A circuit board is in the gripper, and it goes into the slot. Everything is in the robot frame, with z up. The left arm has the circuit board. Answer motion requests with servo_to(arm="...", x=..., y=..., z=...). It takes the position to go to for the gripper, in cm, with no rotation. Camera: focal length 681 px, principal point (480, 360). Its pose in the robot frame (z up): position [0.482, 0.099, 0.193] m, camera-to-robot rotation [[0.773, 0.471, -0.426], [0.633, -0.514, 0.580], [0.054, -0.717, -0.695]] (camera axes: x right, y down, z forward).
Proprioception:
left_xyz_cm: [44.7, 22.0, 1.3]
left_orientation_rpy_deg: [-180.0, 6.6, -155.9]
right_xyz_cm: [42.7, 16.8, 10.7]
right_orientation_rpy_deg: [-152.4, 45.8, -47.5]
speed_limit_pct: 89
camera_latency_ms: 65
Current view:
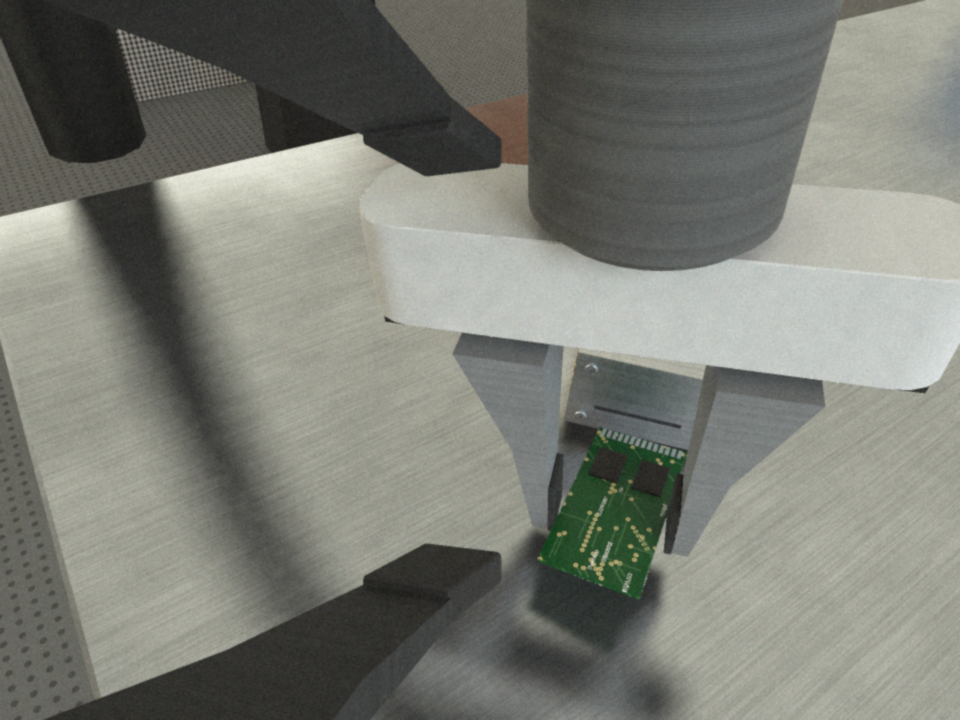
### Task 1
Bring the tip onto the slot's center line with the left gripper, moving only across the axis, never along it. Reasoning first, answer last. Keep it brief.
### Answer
Now at [44.7, 22.0, 1.3]
Move by [-0.3, -0.1, 0.2]
x: 44.7 - 0.3 = 44.4
y: 22.0 - 0.1 = 21.9
z: 1.3 + 0.2 = 1.5
Answer: servo_to(arm="left", x=44.4, y=21.9, z=1.5)
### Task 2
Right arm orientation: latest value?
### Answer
[-152.4, 45.8, -47.5]
